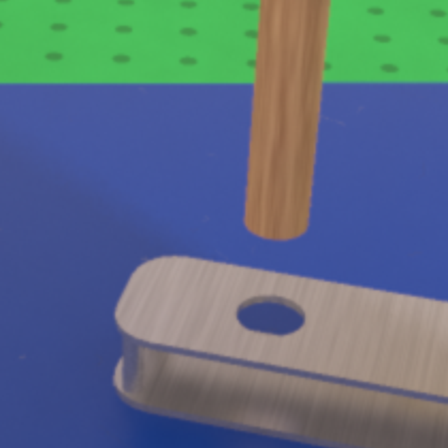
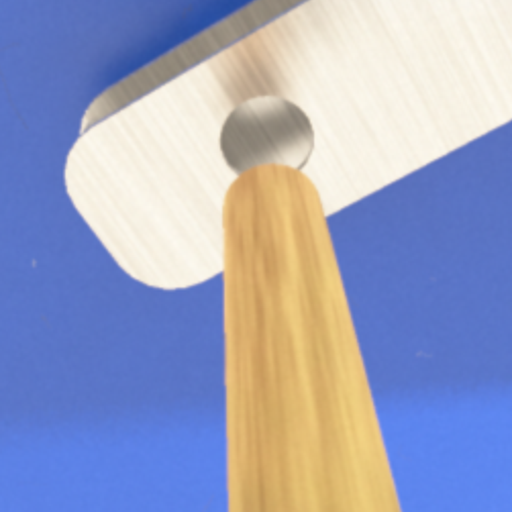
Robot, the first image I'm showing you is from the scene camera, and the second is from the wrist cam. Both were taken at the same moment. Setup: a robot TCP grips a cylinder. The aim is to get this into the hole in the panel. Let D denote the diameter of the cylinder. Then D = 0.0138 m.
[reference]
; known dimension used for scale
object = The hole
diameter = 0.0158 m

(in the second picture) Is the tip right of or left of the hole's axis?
left
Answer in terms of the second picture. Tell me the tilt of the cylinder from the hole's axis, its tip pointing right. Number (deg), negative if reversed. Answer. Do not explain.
0
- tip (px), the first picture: (276, 222)
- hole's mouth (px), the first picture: (270, 315)
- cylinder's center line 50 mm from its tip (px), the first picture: (294, 9)
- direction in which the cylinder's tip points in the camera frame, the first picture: [-0.03, 0.81, 0.58]
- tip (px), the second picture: (271, 208)
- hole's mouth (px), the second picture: (266, 141)
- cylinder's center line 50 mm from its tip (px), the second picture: (307, 472)
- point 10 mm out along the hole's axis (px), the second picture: (270, 165)
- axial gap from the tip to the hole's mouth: 24.6 mm
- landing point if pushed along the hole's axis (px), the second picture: (262, 141)
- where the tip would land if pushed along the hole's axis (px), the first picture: (268, 314)
